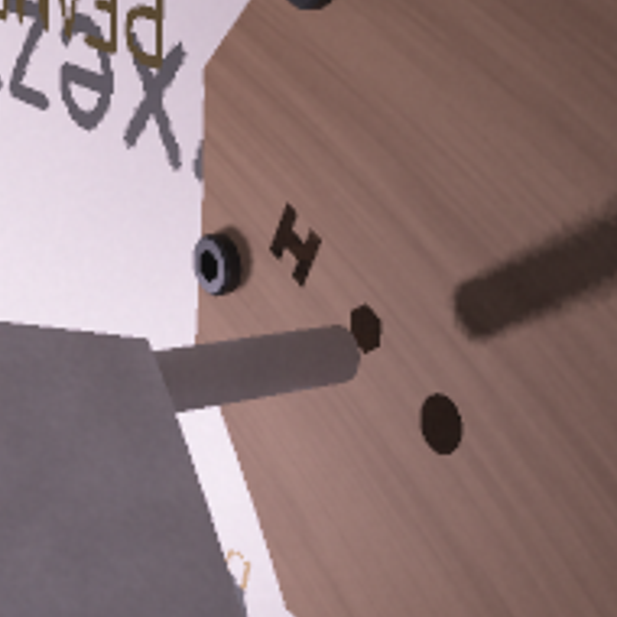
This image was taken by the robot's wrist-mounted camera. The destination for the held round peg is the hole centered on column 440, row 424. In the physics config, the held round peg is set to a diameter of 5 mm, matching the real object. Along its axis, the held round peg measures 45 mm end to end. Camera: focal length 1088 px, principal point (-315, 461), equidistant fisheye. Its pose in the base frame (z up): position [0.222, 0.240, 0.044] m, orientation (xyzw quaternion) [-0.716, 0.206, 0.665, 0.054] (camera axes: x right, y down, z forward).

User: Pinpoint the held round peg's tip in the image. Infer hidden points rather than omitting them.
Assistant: (339, 353)
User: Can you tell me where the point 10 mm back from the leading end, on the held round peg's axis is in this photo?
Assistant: (257, 367)
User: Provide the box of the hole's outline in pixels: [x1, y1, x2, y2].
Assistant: [419, 393, 462, 455]
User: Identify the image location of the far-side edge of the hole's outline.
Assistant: (420, 428)
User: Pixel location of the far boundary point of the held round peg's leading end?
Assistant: (321, 359)
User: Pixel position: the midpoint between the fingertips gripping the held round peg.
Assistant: (9, 371)
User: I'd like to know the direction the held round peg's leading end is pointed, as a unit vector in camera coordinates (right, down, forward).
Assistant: [0.97, -0.16, 0.19]
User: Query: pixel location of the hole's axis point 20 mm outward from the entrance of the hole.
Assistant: (272, 471)
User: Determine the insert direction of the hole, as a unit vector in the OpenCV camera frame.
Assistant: [0.97, -0.20, 0.11]
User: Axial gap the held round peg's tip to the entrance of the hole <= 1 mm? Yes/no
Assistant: no
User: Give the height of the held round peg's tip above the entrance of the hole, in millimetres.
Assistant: 7.4
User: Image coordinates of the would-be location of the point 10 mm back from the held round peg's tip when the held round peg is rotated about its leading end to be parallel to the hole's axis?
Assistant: (252, 372)
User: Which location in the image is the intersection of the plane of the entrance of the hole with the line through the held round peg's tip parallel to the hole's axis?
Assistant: (397, 341)
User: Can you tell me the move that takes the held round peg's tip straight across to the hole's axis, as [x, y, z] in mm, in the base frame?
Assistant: [0.9, -8.5, 0.0]
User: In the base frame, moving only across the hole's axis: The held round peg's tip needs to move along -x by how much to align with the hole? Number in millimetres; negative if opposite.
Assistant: -0.9
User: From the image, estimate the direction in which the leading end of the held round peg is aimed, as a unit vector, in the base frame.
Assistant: [-0.08, -0.01, -1.00]
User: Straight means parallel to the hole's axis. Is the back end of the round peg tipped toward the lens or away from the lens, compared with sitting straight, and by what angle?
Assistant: Toward the lens, 4°
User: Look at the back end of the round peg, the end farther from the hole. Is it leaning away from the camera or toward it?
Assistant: Toward it
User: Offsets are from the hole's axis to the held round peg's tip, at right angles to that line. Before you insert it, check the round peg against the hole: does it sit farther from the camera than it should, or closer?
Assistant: Farther
